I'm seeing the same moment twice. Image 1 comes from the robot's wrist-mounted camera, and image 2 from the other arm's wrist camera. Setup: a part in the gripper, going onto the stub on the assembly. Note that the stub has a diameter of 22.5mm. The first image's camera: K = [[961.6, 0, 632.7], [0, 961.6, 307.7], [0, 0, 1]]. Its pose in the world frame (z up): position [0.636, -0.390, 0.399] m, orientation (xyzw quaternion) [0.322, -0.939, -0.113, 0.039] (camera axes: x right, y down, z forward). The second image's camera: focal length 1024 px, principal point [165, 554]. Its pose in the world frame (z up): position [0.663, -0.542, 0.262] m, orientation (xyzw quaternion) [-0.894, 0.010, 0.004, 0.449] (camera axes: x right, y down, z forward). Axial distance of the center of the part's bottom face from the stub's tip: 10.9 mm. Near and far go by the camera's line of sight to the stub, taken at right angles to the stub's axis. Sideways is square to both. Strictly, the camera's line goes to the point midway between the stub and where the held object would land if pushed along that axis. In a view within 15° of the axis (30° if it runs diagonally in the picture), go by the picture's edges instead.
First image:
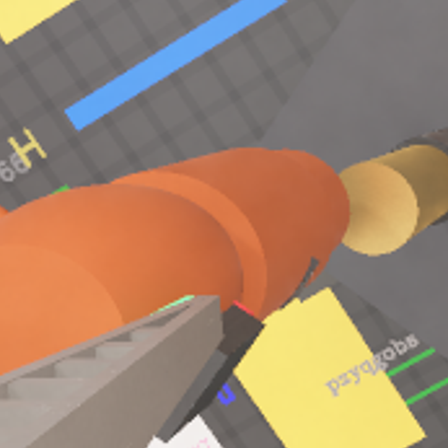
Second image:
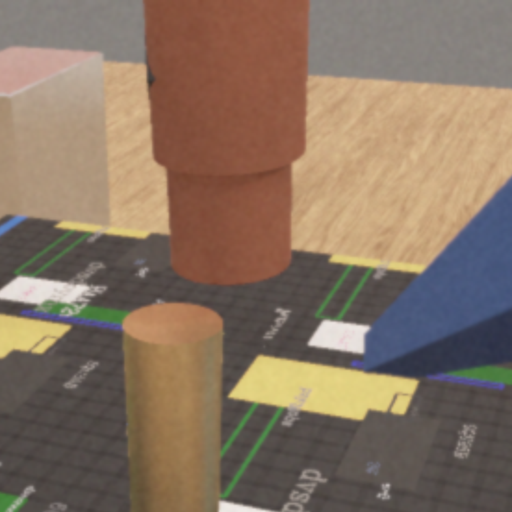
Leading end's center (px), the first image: [292, 207]
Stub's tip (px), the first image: [371, 209]
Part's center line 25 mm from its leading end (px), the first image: [255, 225]
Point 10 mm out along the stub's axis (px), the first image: [360, 215]
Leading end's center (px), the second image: [230, 261]
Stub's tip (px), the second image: [172, 323]
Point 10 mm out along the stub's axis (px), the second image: [172, 280]
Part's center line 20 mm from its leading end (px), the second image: [229, 171]
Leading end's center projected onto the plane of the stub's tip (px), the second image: [229, 307]
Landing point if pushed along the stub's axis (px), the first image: [307, 201]
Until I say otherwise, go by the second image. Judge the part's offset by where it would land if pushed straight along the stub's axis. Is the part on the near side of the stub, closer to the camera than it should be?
No
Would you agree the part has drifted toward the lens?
No
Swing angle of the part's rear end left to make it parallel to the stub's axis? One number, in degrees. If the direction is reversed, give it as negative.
-2
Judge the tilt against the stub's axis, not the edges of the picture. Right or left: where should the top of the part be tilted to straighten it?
right
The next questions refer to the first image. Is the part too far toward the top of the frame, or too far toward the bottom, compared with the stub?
Too far toward the top
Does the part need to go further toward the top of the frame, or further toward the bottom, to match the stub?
Further toward the bottom
